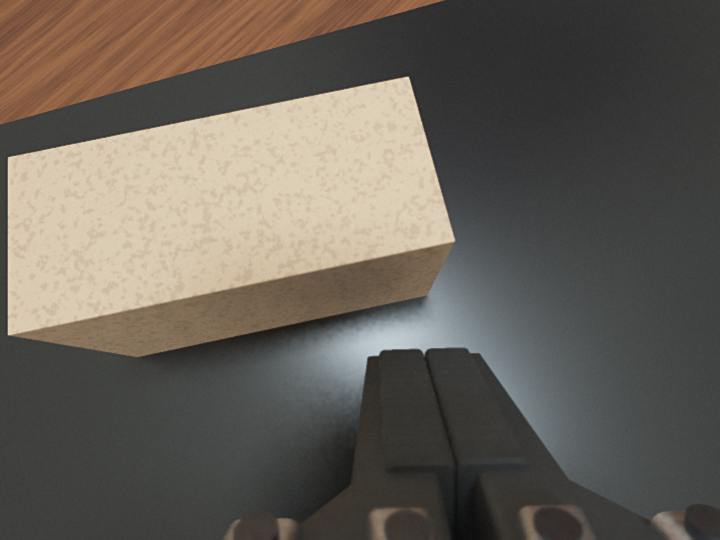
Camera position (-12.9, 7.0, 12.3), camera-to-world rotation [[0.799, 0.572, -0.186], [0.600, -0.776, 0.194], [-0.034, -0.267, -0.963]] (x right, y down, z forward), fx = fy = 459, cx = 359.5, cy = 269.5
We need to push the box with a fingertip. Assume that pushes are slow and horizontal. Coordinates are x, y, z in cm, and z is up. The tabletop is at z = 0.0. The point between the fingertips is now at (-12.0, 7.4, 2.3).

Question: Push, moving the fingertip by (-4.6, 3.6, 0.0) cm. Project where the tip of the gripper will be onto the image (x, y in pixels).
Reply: (350, 164)

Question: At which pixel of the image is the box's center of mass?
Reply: (252, 237)

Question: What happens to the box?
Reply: It slides, and turns counterclockwise by about 50° (seen from above).

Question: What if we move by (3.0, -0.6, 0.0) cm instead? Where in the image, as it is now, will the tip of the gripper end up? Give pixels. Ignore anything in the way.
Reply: (534, 526)
